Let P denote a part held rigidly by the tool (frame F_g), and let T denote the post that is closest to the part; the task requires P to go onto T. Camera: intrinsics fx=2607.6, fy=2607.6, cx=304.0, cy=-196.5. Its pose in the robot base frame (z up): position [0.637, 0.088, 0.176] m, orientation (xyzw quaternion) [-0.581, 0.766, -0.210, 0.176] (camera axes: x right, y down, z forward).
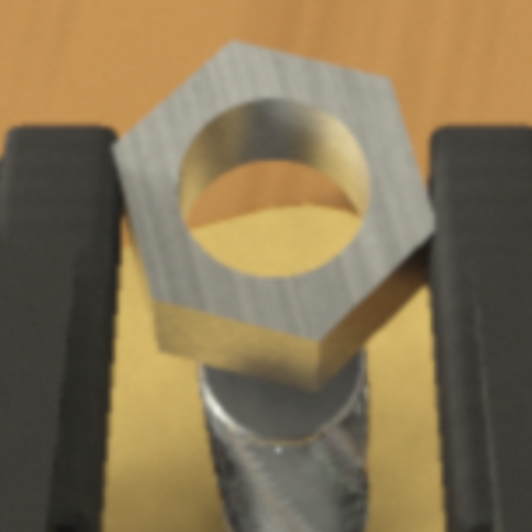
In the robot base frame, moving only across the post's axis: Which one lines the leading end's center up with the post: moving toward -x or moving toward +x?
-x
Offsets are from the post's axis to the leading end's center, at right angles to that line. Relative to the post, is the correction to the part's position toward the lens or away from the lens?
Toward the lens
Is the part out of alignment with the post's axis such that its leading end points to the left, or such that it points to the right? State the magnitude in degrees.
2° left
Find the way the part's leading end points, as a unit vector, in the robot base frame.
[0.01, 0.03, -1.00]
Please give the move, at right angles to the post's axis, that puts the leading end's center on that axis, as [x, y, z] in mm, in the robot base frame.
[-6.0, 1.2, 0.0]
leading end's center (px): x=273, y=244
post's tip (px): x=282, y=360
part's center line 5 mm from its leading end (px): x=273, y=210
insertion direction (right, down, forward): [0.03, 0.53, 0.85]
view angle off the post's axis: 20°
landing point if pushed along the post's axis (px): x=275, y=260
